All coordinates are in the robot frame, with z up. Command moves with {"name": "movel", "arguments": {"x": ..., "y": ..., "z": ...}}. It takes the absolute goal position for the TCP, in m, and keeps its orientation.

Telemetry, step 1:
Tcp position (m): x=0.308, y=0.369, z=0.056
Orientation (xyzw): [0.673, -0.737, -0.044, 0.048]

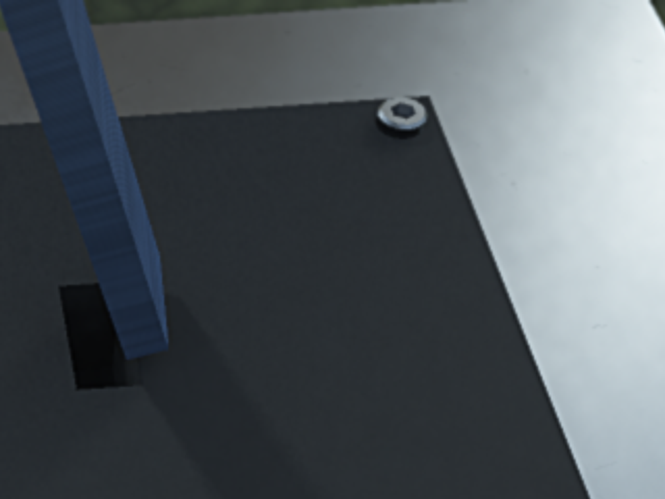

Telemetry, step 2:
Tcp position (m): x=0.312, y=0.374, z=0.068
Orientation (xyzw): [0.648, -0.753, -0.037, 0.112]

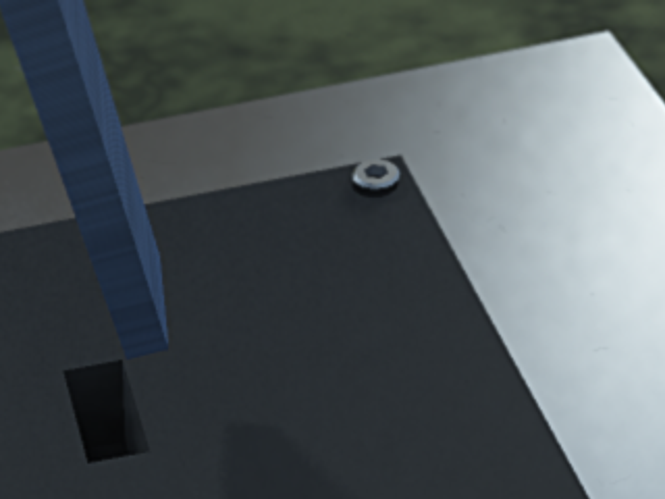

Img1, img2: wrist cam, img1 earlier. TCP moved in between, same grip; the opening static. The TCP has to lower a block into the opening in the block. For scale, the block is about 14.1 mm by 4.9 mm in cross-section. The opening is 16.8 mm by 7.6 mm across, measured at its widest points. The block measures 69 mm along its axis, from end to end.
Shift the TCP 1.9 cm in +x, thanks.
{"name": "movel", "arguments": {"x": 0.331, "y": 0.374, "z": 0.068}}
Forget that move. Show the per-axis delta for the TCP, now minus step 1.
x=0.004, y=0.005, z=0.012
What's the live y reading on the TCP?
0.374
